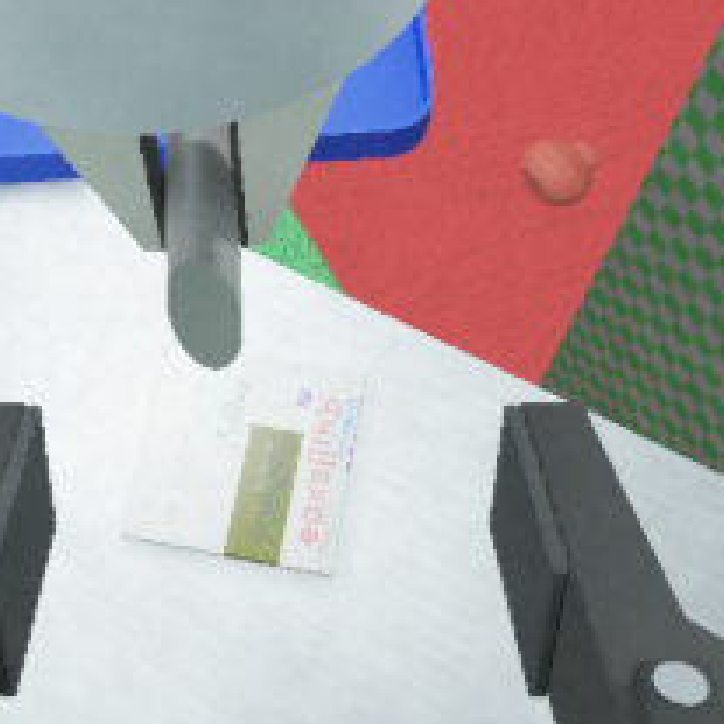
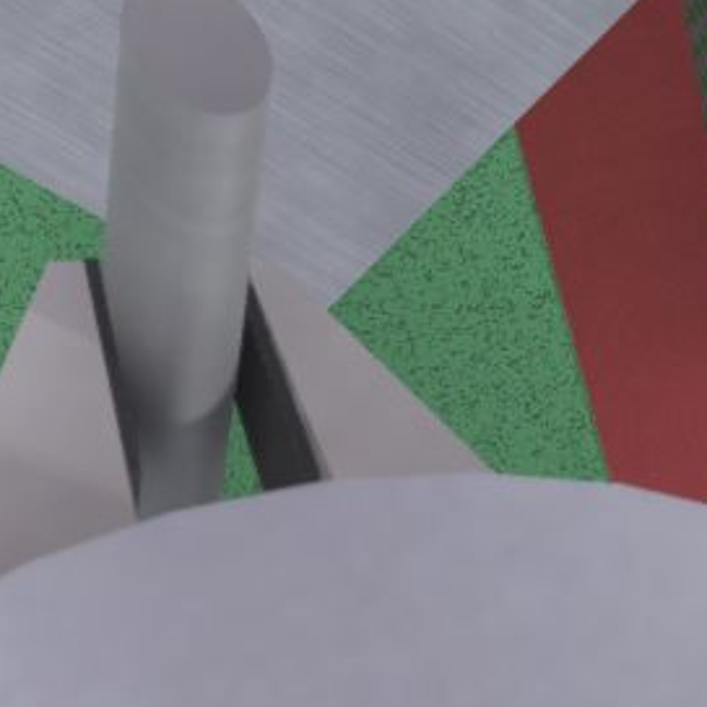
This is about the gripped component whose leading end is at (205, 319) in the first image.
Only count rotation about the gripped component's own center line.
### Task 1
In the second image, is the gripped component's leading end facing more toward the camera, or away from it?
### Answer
Away
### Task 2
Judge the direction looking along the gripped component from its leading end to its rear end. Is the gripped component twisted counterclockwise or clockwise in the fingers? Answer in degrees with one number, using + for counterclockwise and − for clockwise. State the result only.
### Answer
2
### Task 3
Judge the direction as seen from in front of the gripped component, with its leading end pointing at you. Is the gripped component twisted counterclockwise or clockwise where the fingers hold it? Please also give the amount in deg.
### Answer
Counterclockwise, 2°
